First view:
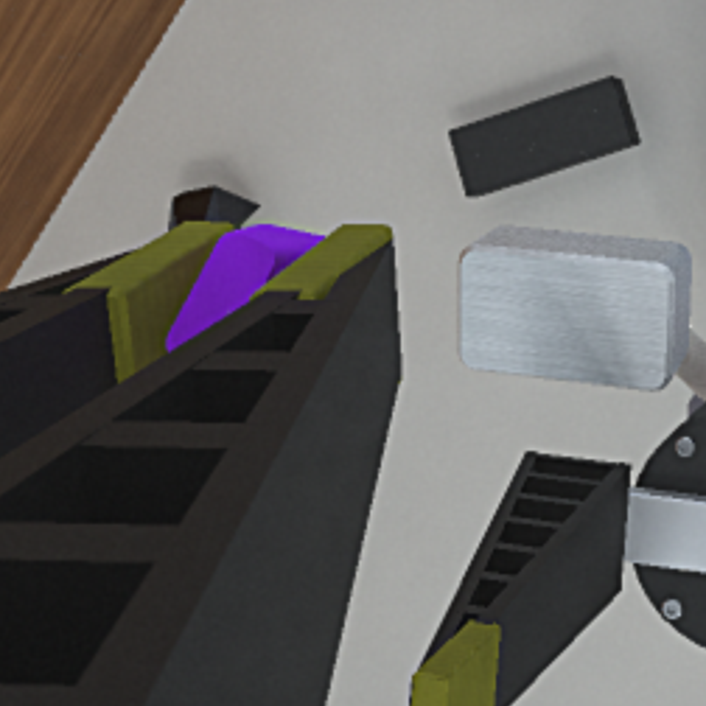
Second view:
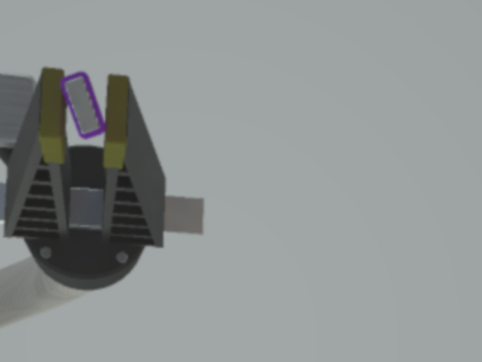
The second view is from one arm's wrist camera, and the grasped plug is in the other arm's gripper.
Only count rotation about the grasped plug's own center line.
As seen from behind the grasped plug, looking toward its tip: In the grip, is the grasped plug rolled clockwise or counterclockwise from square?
Clockwise

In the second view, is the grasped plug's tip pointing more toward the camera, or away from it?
Toward
